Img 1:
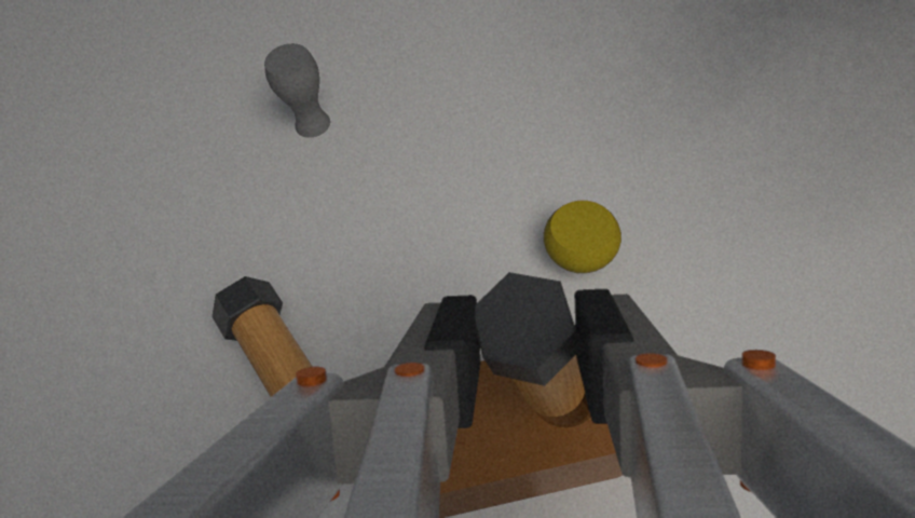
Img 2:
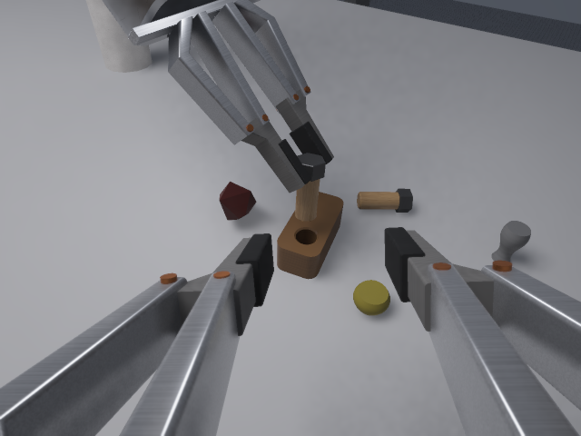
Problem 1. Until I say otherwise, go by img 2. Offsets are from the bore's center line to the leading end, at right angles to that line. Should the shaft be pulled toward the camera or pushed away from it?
pulled
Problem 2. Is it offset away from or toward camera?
Away
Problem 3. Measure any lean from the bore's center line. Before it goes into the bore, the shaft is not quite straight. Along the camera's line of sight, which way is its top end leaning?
Away from the camera
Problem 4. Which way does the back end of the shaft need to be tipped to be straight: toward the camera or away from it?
The back end needs to be tipped toward the camera.
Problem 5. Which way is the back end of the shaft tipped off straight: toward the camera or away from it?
The back end is tipped away from the camera.
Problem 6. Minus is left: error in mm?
-2 mm
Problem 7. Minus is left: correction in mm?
2 mm
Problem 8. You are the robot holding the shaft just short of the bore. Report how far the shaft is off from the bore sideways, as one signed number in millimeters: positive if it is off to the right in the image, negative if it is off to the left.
-2 mm
